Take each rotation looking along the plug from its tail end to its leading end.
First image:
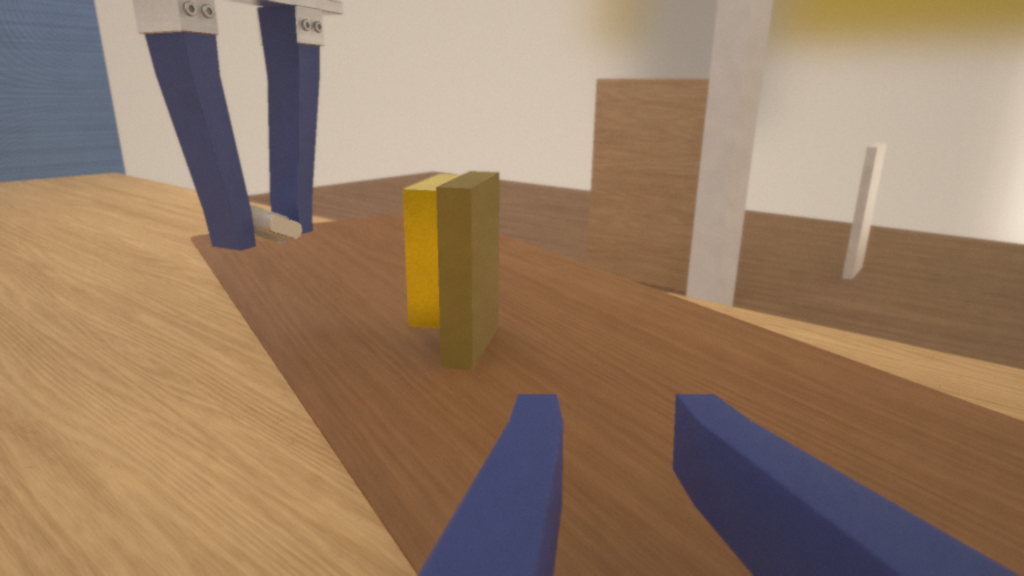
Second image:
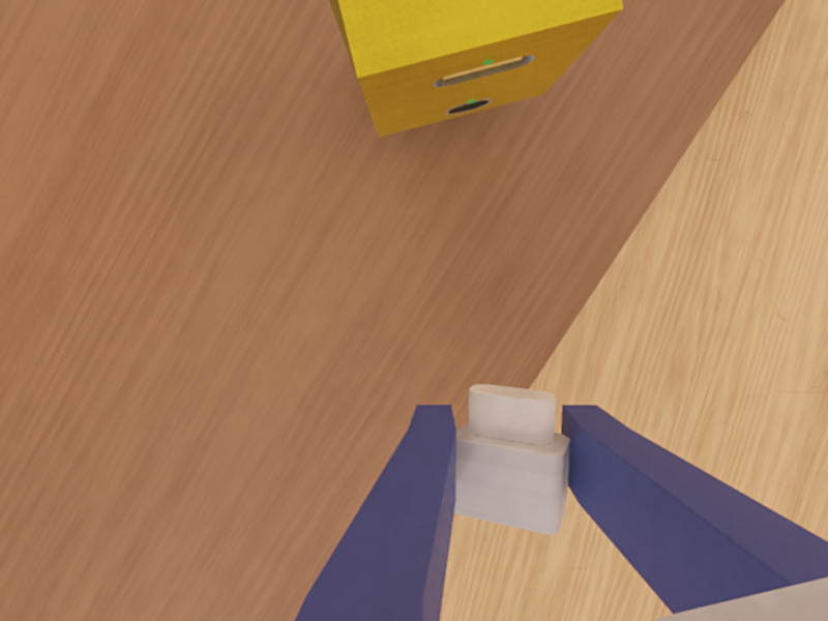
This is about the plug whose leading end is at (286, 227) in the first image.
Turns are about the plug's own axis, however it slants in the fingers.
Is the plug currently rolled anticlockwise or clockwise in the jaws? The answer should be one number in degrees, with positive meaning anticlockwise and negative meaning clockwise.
24
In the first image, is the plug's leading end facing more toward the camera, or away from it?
Toward
